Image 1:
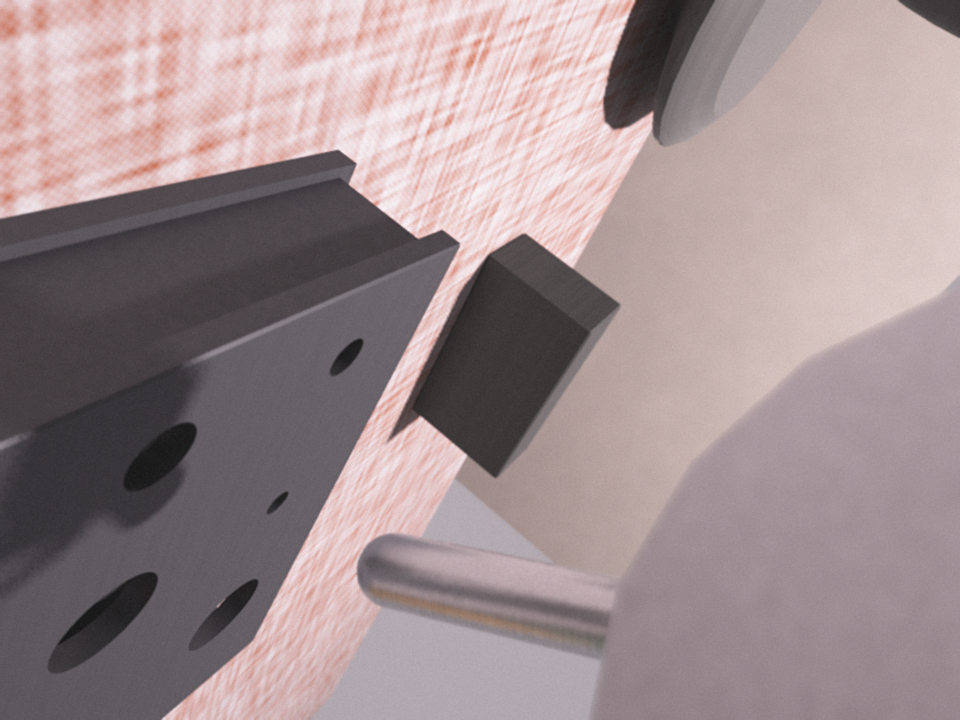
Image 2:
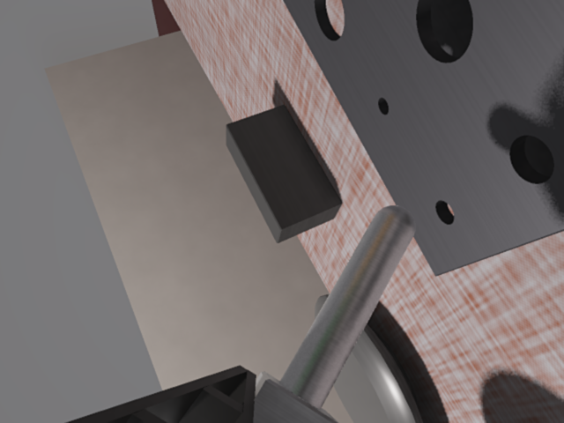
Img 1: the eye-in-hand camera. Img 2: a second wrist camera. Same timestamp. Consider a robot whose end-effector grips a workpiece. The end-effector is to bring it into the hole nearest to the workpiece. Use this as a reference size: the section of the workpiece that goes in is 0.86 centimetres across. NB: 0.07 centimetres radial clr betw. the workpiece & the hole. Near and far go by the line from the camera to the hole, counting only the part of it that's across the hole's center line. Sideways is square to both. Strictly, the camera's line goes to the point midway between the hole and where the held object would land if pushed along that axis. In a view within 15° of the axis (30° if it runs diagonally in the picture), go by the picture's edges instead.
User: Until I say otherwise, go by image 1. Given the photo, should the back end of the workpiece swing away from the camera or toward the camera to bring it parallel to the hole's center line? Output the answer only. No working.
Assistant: away

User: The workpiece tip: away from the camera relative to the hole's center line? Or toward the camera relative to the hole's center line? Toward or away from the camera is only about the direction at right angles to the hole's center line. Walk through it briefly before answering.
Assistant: Image 1: tip at x=362, y=563, hole at x=161, y=457
Image 2: tip at x=402, y=209, hole at x=530, y=159
Let g be the gap along the axis, d the offset away from image 1's camera, and s the offset downward in image 1
s ≈ -6.3 mm
In image 1 it looks 25.0 mm out along the axis: 0.92 g + 0.39 d + 0.01 s = 25.0
In image 2 it looks -1.7 mm across the axis (down is positive): -0.72 d - 0.69 s = -1.7
Solving: g = 23.7 mm, d = 8.4 mm
=> away

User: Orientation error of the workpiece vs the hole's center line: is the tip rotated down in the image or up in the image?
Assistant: down
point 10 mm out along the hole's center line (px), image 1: x=223, y=515
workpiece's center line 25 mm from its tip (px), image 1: x=564, y=608
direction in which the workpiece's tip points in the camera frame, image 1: [-0.91, -0.09, 0.40]
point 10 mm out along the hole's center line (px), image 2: x=491, y=178
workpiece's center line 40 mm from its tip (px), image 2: x=302, y=390
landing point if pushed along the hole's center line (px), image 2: x=492, y=168
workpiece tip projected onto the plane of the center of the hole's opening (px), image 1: x=221, y=435
